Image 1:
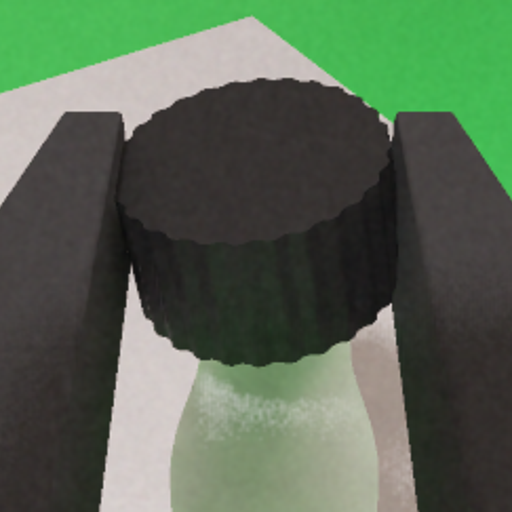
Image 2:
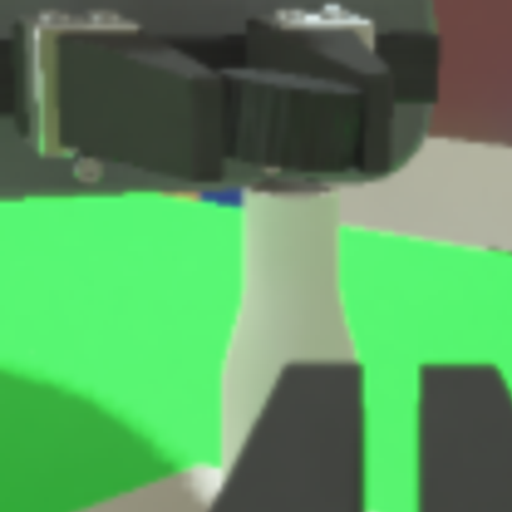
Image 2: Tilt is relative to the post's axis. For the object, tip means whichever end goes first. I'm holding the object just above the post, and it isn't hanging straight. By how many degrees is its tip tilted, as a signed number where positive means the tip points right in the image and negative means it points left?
-7.6°
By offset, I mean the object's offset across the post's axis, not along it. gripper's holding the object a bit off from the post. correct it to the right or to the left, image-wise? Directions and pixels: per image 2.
to the right
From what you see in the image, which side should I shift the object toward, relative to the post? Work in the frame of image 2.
The right
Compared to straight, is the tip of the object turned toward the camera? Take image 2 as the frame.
Yes
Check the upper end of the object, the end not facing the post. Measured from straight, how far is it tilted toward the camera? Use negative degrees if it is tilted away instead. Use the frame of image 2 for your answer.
-2.1°
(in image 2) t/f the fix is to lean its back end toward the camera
true
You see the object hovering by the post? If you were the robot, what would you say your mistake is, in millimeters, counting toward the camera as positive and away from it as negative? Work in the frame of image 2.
-8 mm
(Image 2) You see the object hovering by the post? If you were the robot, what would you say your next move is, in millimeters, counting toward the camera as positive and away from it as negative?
+8 mm
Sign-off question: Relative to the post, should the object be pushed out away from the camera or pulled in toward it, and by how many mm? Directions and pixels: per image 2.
In toward the camera, 8 mm
